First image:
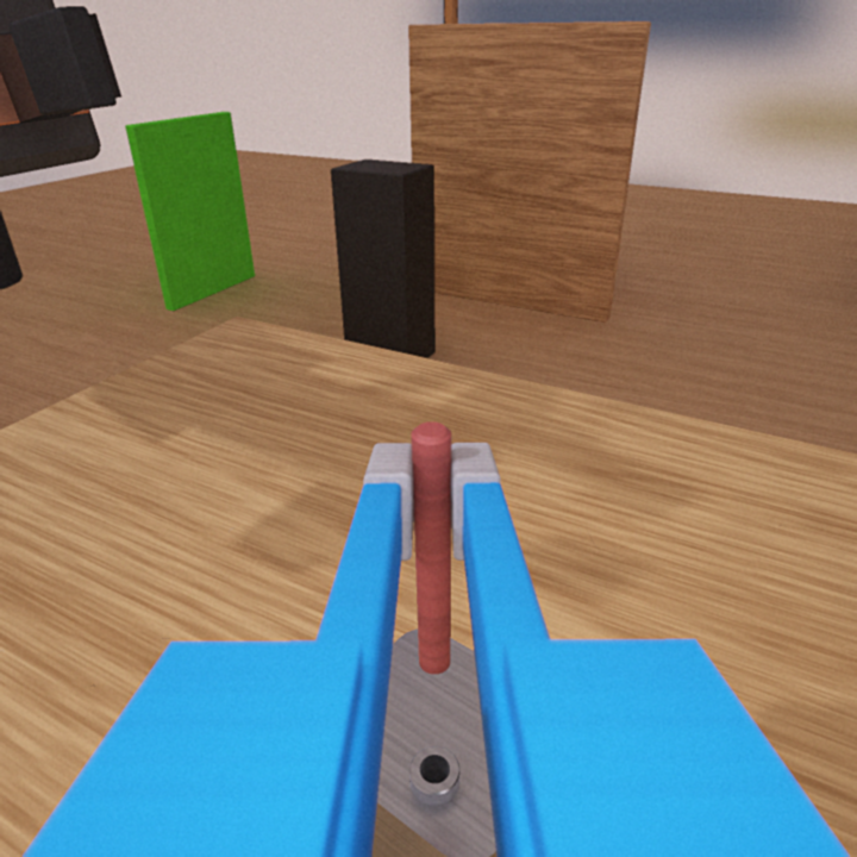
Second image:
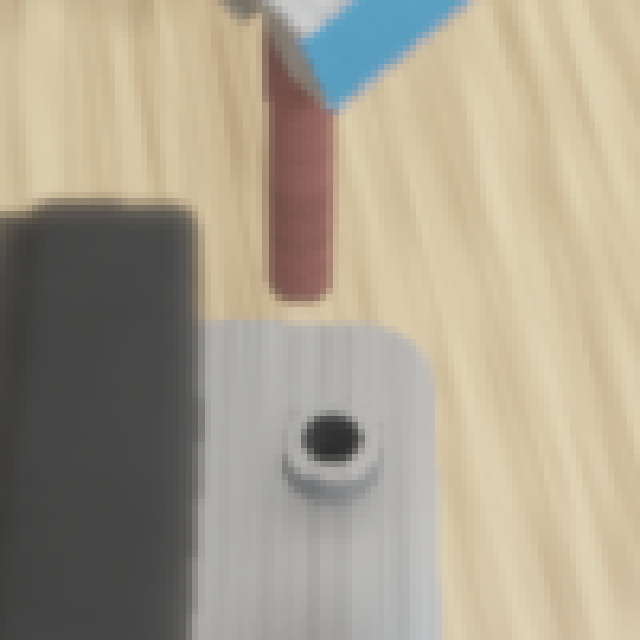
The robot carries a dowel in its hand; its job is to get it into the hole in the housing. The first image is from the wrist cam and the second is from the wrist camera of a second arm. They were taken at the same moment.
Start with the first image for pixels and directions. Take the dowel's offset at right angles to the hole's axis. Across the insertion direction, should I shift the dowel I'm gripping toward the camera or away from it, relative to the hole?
I should shift it toward the camera.
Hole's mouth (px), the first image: (434, 768)
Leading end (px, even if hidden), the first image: (434, 663)
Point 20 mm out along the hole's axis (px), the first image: (434, 718)
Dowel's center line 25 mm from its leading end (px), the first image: (433, 585)
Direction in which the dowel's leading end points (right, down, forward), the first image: [0.01, 0.85, 0.52]
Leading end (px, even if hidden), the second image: (300, 284)
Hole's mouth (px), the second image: (332, 438)
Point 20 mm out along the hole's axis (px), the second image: (332, 342)
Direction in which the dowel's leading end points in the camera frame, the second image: [0.01, 0.71, 0.70]
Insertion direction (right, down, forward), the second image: [0.03, 0.71, 0.70]
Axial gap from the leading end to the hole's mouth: 33.9 mm
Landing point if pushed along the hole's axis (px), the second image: (303, 454)
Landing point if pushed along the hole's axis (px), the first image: (435, 753)
